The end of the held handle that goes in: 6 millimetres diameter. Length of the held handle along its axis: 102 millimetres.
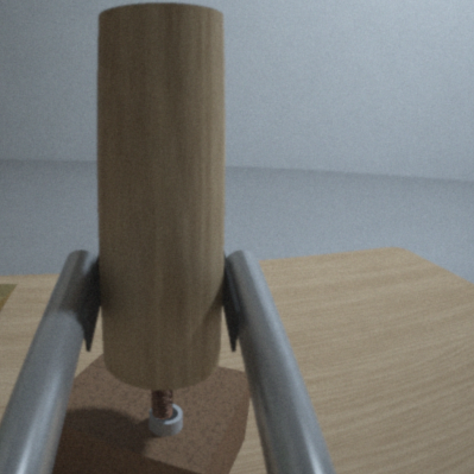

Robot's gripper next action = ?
Shift the held handle 1 mm to the right and 2 mm away from the viewer. Then guide it straight in.
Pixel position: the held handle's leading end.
(162,413)
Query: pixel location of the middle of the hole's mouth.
(165,413)
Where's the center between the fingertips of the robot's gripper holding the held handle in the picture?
(161,268)
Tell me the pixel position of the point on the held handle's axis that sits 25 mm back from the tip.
(161,339)
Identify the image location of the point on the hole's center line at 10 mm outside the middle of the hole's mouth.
(165,386)
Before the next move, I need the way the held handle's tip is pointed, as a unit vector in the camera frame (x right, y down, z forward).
[0.00, 0.97, 0.23]
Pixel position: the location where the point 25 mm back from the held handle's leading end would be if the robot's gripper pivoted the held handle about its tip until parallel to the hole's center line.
(161,339)
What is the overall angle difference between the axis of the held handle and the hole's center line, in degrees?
0°
